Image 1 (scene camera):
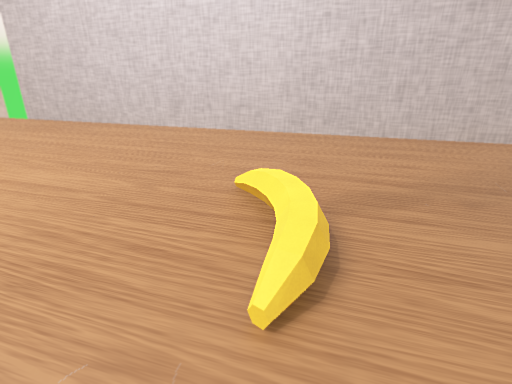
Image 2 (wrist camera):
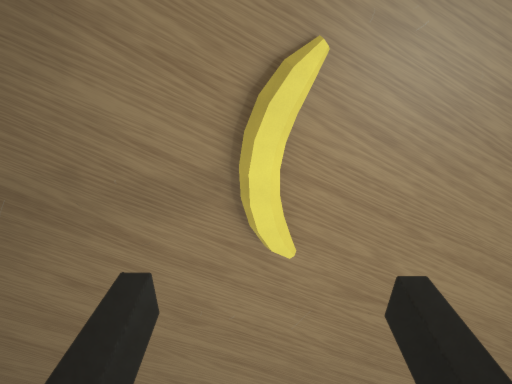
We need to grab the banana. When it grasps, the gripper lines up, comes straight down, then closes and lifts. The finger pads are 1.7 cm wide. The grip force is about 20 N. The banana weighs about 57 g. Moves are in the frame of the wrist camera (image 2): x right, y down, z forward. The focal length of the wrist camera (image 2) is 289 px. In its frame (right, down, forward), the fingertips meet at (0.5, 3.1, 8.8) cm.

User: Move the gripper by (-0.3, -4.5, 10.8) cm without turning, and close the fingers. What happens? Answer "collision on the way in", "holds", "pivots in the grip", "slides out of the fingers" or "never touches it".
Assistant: holds
